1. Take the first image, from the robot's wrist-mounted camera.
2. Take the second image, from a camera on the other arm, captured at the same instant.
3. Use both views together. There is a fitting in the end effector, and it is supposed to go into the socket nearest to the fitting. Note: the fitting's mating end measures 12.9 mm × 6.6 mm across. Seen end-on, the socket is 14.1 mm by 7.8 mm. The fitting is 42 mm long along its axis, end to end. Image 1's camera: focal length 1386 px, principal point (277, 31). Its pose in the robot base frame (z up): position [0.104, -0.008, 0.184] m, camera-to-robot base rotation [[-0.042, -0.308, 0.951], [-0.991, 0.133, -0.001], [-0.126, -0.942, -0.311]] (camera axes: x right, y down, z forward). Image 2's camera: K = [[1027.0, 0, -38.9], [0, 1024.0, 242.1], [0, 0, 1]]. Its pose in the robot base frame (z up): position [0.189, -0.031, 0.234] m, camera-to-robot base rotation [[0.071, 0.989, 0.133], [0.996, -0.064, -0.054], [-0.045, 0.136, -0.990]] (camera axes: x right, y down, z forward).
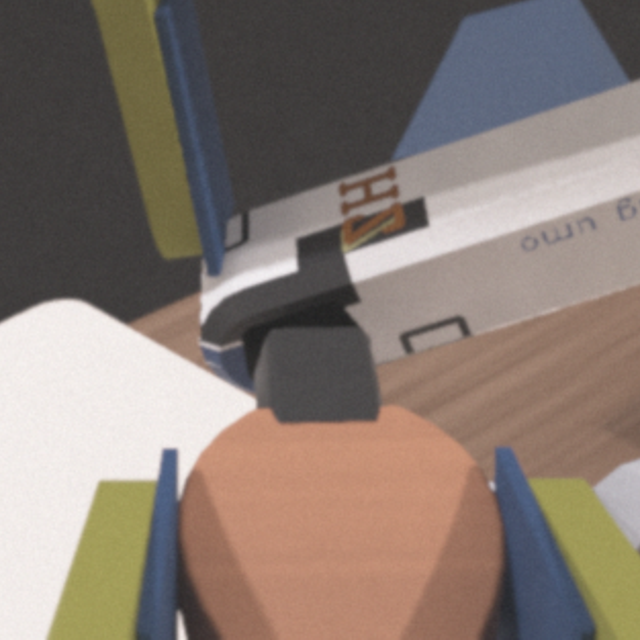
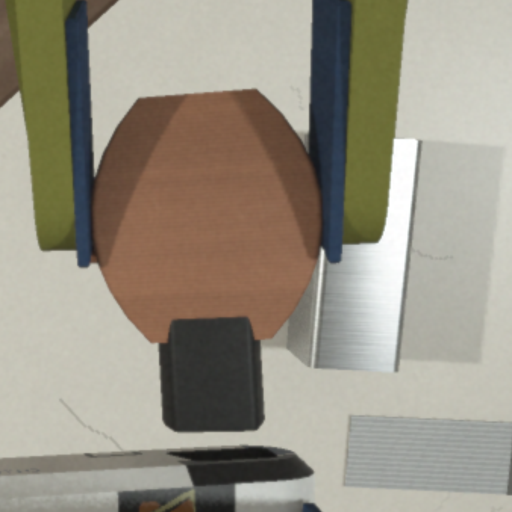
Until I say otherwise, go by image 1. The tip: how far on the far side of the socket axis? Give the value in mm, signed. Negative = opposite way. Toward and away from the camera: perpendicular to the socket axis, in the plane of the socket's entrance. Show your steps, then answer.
Image 1: tip at (316, 351), socket at (301, 341)
Image 2: tip at (214, 427), socket at (225, 454)
Let g be the gap along the axis, d the offset away from image 1's camera, and s the offset to the right in image 1
s ≈ 1.5 mm
In image 1 it looks 1.2 mm out along the axis: 0.65 g + 0.76 d - 0.01 s = 1.2
In image 2 it looks 3.3 mm out along the axis: 0.98 g + 0.17 d - 0.02 s = 3.3
Solving: g = 3.7 mm, d = -1.5 mm
Answer: -1.5
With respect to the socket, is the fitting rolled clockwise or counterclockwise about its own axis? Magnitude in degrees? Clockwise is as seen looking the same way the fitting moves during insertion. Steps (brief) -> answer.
Across its tip, its midline runs from (258, 353) to (373, 350)
Matched to the socket, that would run from (262, 370) to (370, 333)
So it's rolled about 22° clockwise
Answer: 22° clockwise
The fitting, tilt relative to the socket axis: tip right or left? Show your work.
Tip at (316, 351)
30 mm back along its center line: (342, 581)
If it were straight, that would be at (331, 586)
The difference has a component of 11.1 px right
At about 11.71 px/mm, that's 11.1 / 11.71 = 0.9 mm
Its tail end leans asin(0.9 / 30) = 2° that way, so its tip points left
Answer: Left
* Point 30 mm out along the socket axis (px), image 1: (312, 565)
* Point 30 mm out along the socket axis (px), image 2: (220, 221)
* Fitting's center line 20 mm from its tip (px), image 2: (205, 271)
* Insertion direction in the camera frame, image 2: [0.02, 1.00, -0.03]
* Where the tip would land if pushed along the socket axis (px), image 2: (215, 456)
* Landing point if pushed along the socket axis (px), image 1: (314, 329)
